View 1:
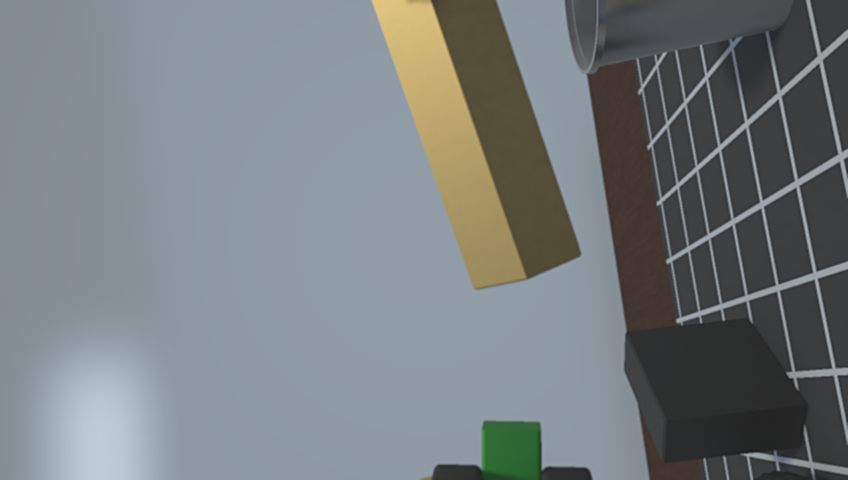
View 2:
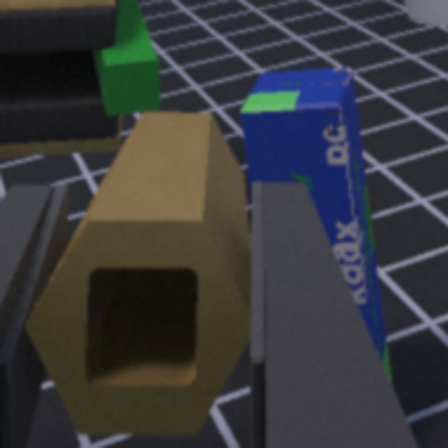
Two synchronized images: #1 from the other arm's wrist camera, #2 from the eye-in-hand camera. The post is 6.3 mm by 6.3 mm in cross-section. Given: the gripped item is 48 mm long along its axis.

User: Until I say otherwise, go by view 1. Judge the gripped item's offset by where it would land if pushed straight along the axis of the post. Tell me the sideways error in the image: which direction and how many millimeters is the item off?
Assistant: Right, 2 mm
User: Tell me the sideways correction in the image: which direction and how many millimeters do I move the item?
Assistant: Left, 2 mm
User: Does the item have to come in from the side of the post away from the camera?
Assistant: Yes
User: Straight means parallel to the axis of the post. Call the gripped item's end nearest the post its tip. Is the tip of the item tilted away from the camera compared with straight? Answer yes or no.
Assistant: yes
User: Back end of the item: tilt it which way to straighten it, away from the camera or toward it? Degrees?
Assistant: Away from the camera, 12°
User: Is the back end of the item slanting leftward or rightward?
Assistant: It slants leftward.
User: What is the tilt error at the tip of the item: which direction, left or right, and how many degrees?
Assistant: Right, 18°
